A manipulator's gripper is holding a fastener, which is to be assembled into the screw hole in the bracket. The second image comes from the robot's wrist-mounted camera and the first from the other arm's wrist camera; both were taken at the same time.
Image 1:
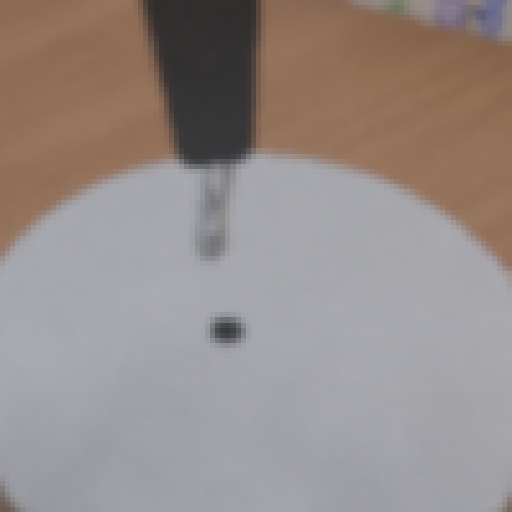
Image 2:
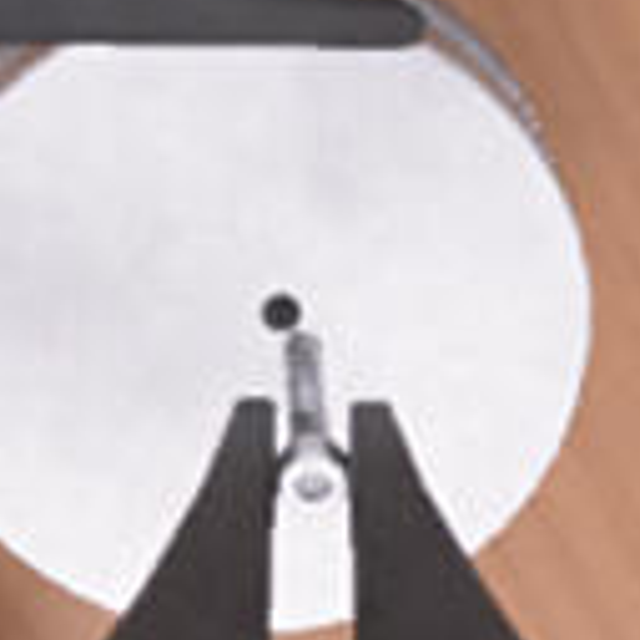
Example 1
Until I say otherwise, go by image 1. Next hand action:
Move the fastener 2 mm right and 1 mm towards the camera. Then push it straight in.
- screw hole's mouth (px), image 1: (226, 330)
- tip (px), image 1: (210, 250)
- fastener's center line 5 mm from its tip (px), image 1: (213, 209)
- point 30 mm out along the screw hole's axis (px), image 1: (239, 80)
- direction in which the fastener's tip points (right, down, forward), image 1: [-0.06, 0.73, 0.68]
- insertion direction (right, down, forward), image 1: [-0.04, 0.73, 0.68]
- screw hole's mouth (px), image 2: (281, 313)
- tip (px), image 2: (302, 347)
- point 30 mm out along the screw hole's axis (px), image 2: (292, 507)
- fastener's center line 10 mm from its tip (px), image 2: (307, 412)
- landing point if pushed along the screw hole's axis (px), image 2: (297, 293)
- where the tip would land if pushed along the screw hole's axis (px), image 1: (208, 321)
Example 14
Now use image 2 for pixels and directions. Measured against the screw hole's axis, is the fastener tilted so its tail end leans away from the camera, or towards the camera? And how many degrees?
1° away
